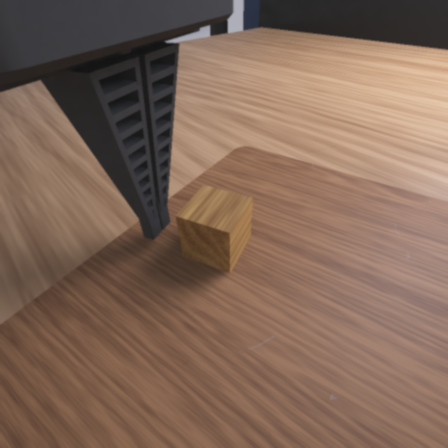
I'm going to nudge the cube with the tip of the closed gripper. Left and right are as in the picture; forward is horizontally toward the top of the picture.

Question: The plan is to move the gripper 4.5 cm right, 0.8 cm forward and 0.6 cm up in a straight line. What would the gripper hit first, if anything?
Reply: The cube
